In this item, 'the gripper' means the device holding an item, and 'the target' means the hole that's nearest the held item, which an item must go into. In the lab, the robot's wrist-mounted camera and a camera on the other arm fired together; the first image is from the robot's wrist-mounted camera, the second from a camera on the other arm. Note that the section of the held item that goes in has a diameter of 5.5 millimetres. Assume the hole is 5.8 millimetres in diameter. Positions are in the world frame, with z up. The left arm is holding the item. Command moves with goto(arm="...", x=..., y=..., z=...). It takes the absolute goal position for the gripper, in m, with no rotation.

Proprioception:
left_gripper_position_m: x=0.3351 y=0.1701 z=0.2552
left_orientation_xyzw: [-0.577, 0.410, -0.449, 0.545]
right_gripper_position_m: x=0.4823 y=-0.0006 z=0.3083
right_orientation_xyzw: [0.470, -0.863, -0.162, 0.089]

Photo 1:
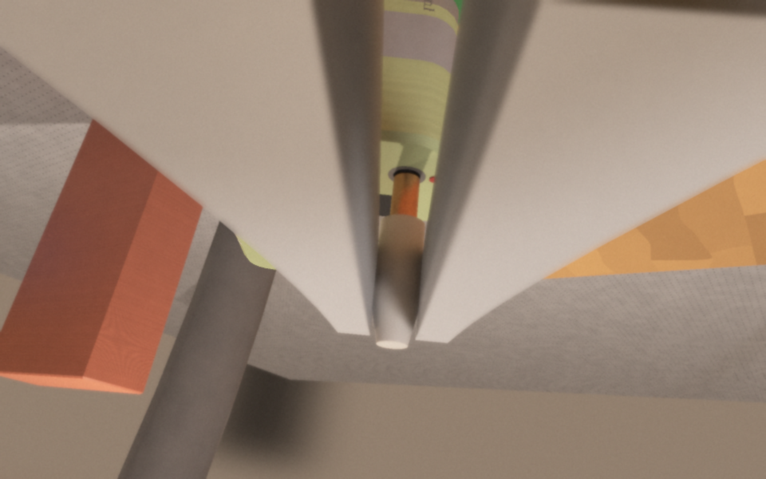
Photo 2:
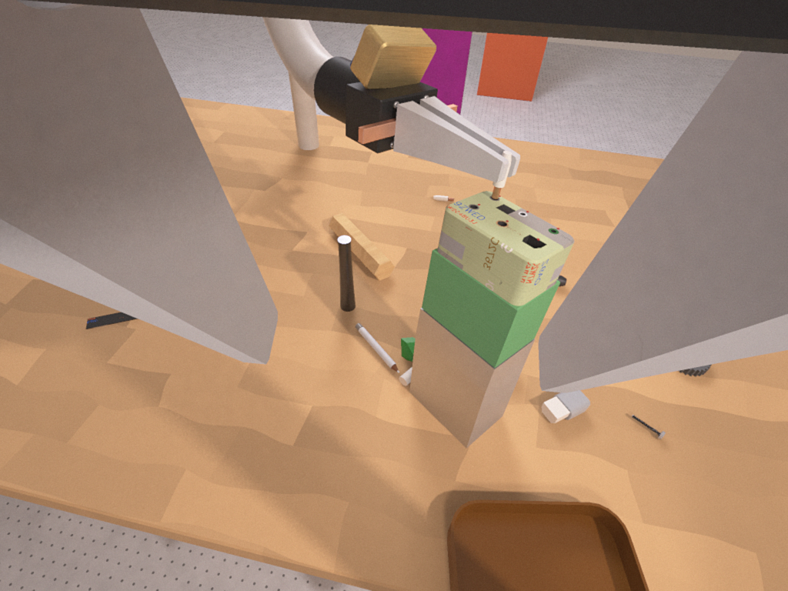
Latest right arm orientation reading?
[0.470, -0.863, -0.162, 0.089]

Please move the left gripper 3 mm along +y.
goto(arm="left", x=0.3351, y=0.1731, z=0.2552)
